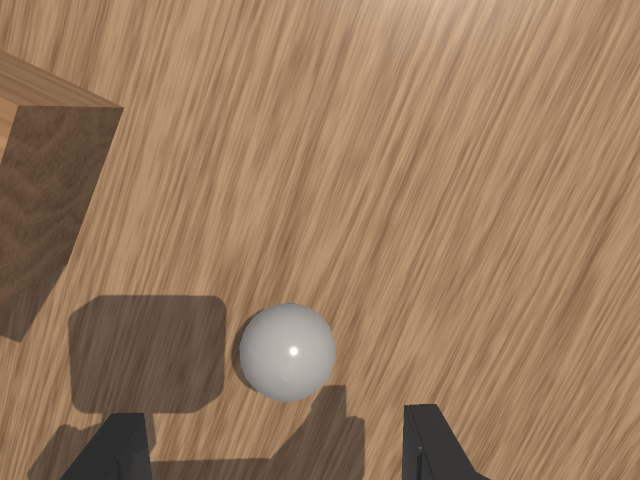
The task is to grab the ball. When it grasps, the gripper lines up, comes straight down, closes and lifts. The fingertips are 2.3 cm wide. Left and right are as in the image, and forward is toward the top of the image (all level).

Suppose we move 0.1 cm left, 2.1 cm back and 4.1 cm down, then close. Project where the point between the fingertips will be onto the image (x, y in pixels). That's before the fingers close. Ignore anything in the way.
[282, 418]

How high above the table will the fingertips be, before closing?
1.7 cm

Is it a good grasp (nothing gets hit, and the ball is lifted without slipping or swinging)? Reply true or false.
false

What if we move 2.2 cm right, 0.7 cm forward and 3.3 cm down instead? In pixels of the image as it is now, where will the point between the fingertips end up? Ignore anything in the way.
[353, 357]

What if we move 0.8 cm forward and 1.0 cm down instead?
[278, 396]

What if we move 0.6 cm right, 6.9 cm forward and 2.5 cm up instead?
[293, 196]
